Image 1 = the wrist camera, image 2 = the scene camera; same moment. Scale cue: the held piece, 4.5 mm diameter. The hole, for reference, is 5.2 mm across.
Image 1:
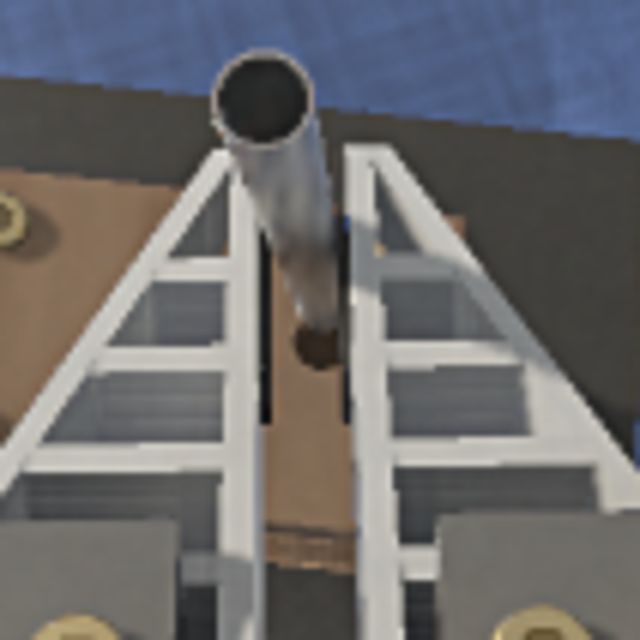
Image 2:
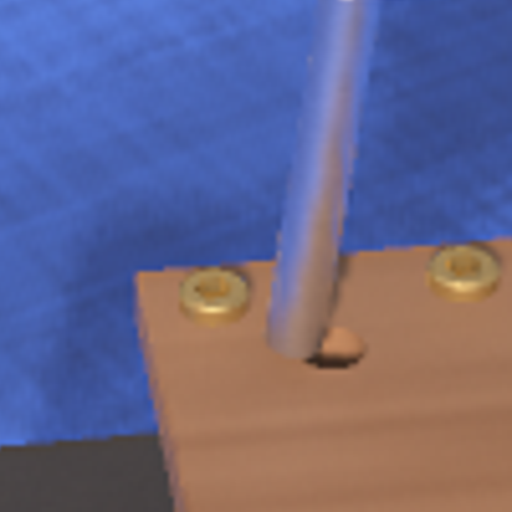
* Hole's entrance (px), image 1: x=321, y=342
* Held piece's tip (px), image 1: x=323, y=307
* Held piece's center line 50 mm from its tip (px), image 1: x=296, y=215
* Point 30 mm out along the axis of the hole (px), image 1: x=324, y=252
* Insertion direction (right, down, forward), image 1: [0.00, 0.32, 0.95]
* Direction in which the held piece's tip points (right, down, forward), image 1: [0.04, 0.19, 0.98]
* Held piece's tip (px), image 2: x=293, y=339
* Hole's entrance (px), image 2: x=331, y=348
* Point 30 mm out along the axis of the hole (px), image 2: x=330, y=14
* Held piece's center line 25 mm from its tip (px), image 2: x=338, y=66
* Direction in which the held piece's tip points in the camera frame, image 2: [-0.06, 0.85, 0.51]
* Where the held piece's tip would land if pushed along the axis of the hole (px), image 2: x=293, y=353
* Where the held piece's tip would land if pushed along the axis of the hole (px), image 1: x=323, y=311
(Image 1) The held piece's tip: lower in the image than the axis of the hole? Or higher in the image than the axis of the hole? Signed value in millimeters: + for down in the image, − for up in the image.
-3
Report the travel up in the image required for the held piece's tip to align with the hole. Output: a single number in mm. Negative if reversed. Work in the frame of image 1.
-3
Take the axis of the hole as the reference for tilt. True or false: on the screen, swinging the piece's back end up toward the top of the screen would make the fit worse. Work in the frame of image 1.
False
